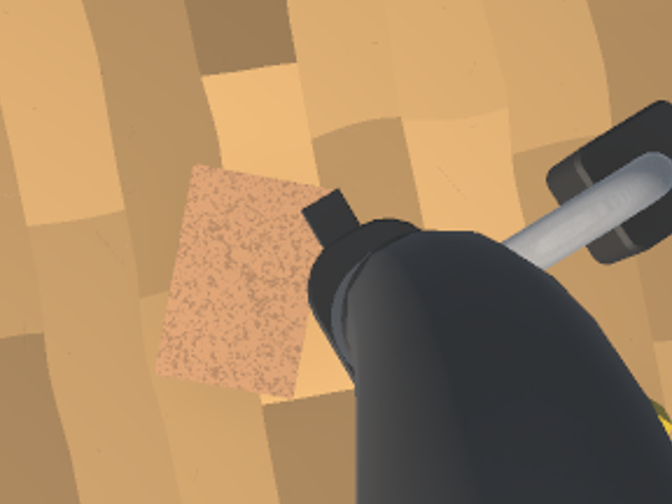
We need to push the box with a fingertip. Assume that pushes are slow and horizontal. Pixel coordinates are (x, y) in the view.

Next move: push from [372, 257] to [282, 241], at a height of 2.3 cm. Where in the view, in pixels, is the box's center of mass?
[249, 285]

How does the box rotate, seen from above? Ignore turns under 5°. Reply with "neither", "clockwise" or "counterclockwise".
counterclockwise
